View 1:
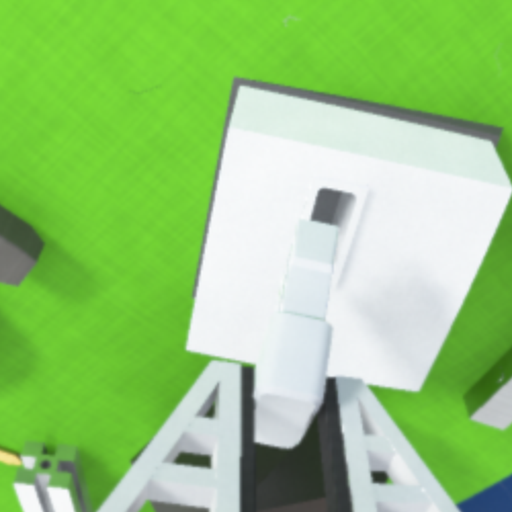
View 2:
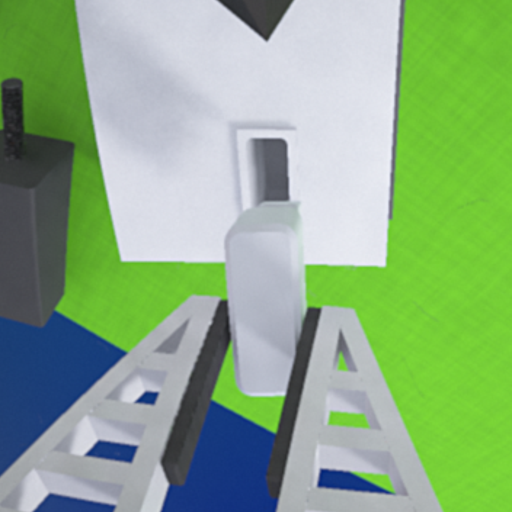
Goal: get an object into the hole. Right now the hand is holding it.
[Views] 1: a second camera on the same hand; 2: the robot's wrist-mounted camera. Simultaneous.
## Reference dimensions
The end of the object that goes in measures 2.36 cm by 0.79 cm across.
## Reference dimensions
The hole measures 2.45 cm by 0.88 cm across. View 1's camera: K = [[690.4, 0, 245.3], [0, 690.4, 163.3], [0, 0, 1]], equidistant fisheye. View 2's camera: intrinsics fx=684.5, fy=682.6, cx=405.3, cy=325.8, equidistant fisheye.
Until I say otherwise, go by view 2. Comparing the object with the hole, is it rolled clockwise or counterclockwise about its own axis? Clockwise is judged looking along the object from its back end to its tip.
Counterclockwise
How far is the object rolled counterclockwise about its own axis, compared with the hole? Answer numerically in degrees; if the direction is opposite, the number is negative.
2
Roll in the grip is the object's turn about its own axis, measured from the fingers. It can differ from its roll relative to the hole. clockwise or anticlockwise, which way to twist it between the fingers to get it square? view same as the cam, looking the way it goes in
clockwise
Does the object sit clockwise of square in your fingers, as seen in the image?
No
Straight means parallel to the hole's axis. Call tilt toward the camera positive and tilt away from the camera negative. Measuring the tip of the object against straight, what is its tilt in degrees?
-20°
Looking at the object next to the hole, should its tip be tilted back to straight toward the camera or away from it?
Its tip should be tilted back toward the camera.
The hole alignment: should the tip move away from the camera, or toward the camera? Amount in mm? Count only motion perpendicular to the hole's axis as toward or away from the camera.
Toward, 4.4 mm
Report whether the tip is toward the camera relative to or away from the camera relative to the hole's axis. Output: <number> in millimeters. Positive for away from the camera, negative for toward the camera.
4.4
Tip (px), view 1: [308, 253]
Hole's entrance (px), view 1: [325, 236]
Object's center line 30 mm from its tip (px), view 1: [284, 390]
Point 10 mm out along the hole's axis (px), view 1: [325, 262]
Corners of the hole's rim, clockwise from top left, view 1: [319, 186], [358, 194], [330, 281], [293, 274]
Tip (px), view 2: [283, 253]
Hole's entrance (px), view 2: [269, 188]
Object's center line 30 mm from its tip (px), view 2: [268, 302]
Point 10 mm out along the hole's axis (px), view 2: [262, 213]
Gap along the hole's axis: 15.8 mm
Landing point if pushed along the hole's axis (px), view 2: [292, 212]
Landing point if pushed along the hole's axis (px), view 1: [310, 210]
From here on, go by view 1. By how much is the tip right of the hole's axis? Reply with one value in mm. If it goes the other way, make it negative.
-3.4
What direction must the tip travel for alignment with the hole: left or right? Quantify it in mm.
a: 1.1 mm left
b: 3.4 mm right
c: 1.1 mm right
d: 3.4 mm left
b
